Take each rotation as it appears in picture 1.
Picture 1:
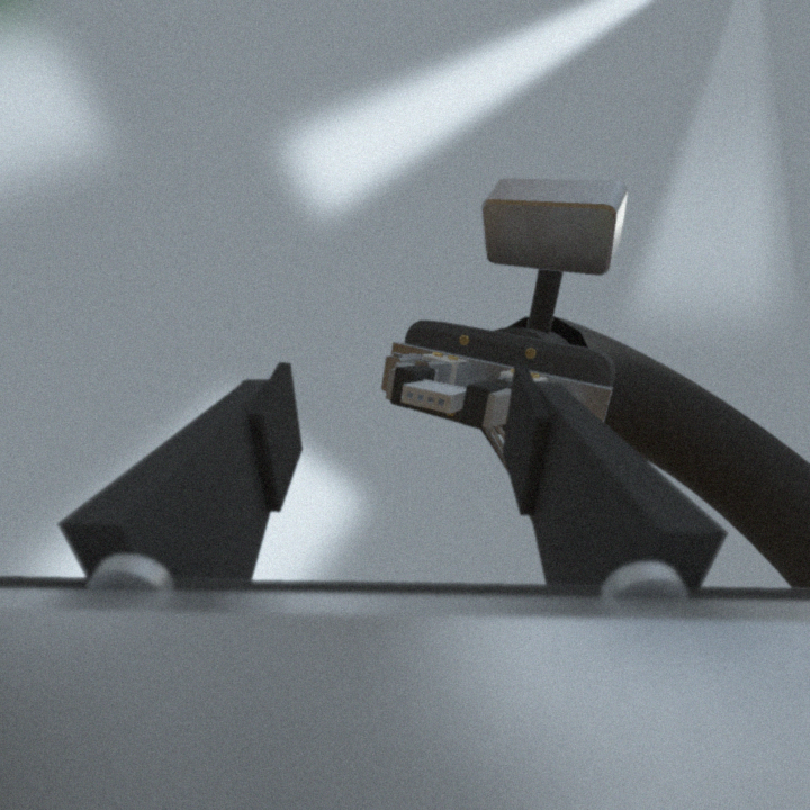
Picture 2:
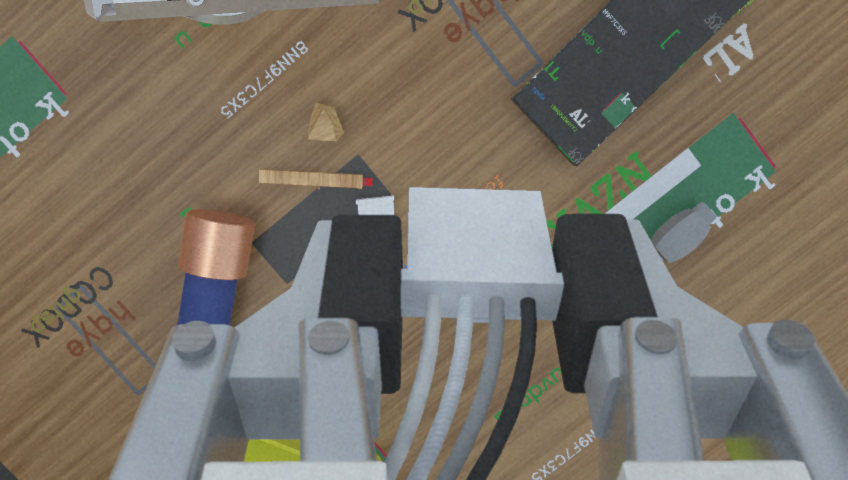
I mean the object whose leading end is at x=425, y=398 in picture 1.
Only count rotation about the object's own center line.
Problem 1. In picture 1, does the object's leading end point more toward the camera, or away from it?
toward

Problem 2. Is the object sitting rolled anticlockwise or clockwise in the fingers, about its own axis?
anticlockwise

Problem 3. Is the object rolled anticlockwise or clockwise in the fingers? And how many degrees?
2° anticlockwise
